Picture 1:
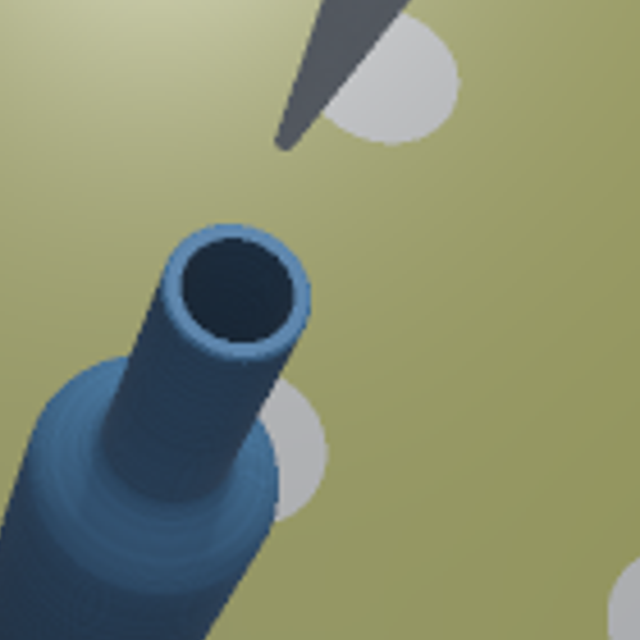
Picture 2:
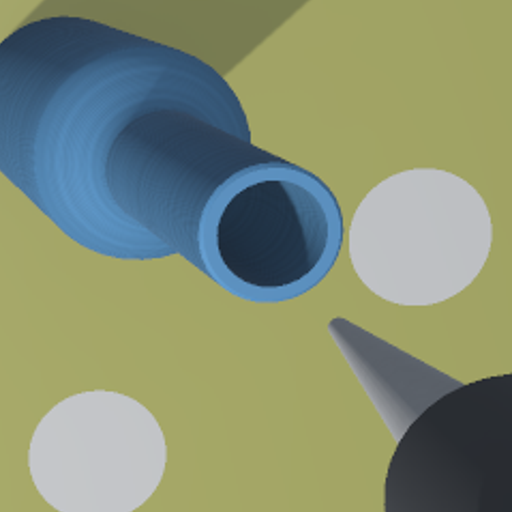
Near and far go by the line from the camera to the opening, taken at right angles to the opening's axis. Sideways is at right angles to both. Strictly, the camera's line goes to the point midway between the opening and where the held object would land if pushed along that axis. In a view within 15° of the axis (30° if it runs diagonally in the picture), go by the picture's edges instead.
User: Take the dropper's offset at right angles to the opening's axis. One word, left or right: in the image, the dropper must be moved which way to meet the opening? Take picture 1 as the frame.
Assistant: right
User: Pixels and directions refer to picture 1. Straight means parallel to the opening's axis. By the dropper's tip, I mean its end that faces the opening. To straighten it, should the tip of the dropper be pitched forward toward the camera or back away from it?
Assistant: The tip should be pitched back away from the camera.
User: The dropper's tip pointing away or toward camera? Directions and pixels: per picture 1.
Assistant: toward
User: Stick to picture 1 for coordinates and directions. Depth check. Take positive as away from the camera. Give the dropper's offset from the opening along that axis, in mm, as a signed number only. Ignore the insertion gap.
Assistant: +3
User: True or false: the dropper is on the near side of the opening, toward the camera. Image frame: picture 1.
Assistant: False
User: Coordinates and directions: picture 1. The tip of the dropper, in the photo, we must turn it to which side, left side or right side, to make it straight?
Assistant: right
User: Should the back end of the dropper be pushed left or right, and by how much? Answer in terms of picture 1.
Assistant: Left, 3°
